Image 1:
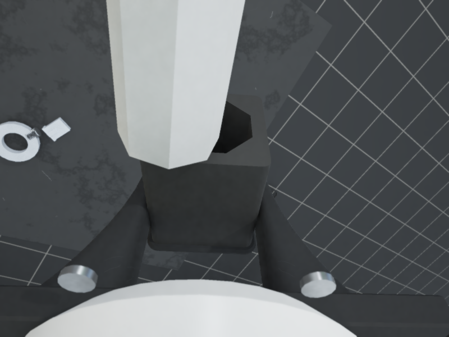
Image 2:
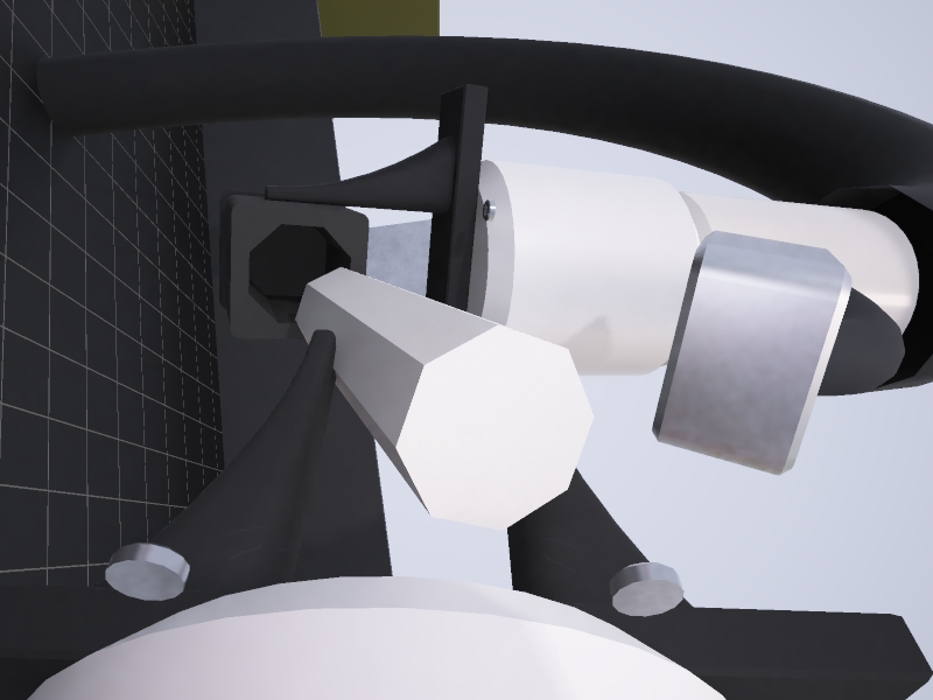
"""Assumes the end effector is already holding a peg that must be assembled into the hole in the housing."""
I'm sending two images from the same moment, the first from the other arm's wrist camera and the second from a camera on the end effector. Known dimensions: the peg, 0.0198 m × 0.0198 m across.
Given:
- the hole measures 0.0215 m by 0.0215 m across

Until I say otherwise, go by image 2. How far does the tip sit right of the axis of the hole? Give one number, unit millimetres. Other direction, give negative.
8.4

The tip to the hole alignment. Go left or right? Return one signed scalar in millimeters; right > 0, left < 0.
-8.4

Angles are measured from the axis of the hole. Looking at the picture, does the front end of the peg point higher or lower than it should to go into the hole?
lower

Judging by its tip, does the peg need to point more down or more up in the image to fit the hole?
up

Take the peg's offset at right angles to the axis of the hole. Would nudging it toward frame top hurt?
No

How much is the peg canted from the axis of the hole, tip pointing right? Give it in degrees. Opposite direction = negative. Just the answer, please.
1

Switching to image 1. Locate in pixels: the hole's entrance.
(208, 123)

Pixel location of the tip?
(169, 134)

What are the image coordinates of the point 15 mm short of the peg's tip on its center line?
(173, 69)

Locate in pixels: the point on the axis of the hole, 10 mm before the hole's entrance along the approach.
(209, 86)

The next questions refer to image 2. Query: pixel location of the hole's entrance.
(300, 275)

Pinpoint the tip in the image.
(344, 315)

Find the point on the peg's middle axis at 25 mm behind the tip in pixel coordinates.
(368, 333)

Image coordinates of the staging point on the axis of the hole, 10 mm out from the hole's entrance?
(307, 283)

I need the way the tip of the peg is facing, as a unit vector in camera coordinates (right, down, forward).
[-0.35, -0.18, 0.92]

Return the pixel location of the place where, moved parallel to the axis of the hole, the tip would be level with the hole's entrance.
(341, 312)

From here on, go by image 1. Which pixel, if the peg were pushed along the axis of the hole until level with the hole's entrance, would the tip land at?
(170, 145)
